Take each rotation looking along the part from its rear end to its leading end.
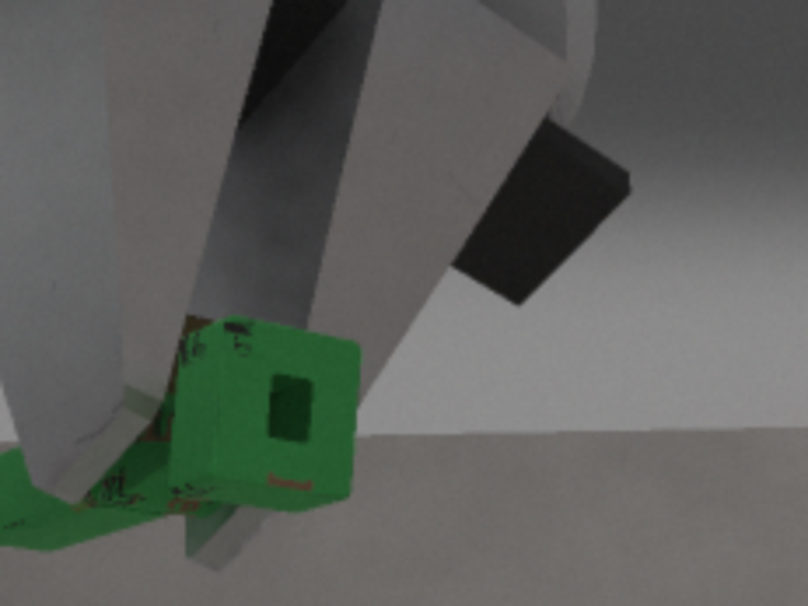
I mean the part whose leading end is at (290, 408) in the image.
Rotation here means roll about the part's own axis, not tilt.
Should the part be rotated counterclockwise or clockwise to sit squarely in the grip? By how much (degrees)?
18° counterclockwise
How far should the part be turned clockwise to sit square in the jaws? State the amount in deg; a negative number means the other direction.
-18
